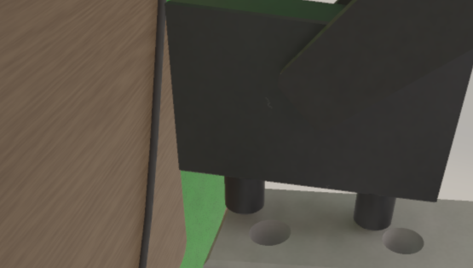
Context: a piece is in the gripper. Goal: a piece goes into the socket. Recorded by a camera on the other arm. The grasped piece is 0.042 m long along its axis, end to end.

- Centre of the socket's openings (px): [336, 236]
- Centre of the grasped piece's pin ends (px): [308, 213]
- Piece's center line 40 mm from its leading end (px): [325, 23]
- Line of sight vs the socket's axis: 51°
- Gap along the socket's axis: 1 mm
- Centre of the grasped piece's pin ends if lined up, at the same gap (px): [336, 231]
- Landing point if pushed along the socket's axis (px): [308, 218]
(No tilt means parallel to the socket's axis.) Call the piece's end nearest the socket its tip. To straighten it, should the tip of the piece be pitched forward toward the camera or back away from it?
The tip should be pitched back away from the camera.
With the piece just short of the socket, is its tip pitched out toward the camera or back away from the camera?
Out toward the camera
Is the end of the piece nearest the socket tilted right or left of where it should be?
left
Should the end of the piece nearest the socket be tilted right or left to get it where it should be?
right
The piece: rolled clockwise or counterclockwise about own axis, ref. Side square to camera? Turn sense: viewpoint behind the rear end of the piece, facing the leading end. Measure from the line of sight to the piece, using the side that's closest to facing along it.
Clockwise
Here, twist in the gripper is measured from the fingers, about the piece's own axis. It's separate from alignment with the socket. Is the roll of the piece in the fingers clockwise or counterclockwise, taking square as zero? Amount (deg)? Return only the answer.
0°
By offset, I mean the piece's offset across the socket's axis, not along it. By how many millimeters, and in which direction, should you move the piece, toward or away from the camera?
6 mm toward the camera
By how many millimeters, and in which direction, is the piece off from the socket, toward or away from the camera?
6 mm away from the camera
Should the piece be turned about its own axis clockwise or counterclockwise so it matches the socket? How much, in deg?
Counterclockwise, 1°
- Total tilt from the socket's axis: 4°
